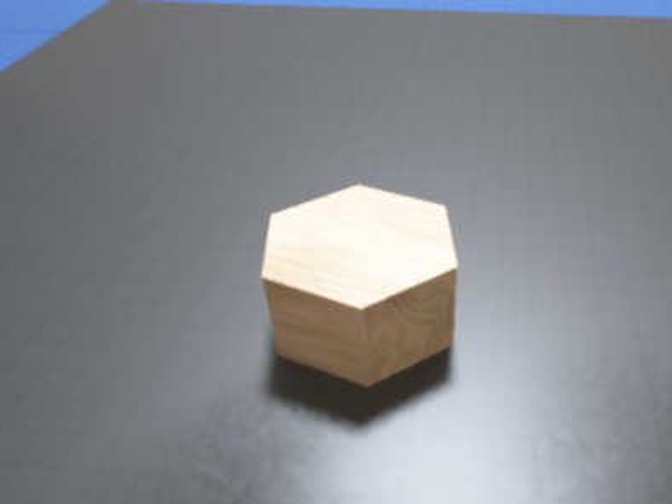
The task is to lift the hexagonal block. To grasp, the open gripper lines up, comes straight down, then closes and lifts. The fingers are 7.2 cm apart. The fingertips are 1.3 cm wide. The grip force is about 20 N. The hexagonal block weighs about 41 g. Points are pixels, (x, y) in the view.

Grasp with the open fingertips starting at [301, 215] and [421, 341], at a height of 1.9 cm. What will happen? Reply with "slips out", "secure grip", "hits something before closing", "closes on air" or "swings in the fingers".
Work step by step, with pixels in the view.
Way in: clear.
The fingers overlap it by 1.0 cm from their tips.
Width at the pads: 5.2 cm
Once gripped, the pads press on it head-on.
Weight: about 41 g
Center of mass: [362, 279], 0.3 cm horizontally from the middle of where it's gripped
The pads can hold that.
Answer: secure grip
